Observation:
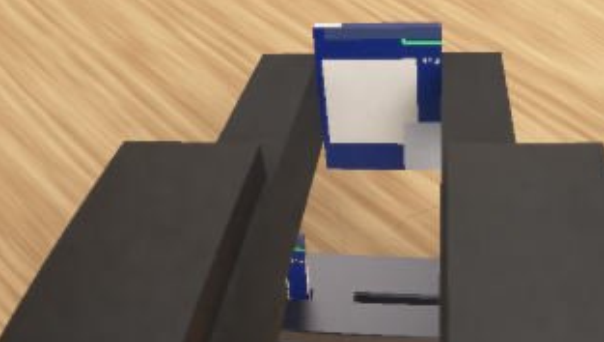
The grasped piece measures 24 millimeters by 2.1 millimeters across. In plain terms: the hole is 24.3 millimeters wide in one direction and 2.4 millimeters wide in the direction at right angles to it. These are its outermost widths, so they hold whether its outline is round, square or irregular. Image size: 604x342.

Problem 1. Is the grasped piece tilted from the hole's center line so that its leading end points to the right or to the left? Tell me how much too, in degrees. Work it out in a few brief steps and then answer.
Leading end at (384, 167)
30 mm back along its center line: (377, 34)
If it were straight, that would be at (387, 34)
The difference has a component of 10.1 px to the left
At about 5.37 px/mm, that's 10.1 / 5.37 = 1.9 mm
Its back end leans asin(1.9 / 30) = 4° that way, so its leading end points to the right
Answer: 4° right
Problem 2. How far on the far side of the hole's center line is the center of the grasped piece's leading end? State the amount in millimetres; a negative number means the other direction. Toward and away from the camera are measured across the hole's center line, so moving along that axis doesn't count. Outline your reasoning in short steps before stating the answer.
Leading end at (384, 167), hole at (405, 299)
Gap along the axis ≈ 41.6 mm
Pushed straight in, it lands at (383, 305)
Its miss has a component of 7.0 px nearer to the camera
Scale that way ≈ 2.9 px/mm
Offset = 7.0 / 2.9 = 2.4 mm
Answer: -2.4
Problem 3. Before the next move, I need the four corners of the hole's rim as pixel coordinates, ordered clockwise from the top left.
(356, 293), (454, 297), (454, 304), (355, 300)
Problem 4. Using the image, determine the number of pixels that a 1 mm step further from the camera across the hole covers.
2.9
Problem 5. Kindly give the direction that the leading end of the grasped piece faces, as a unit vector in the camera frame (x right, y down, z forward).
[0.00, 0.86, 0.50]
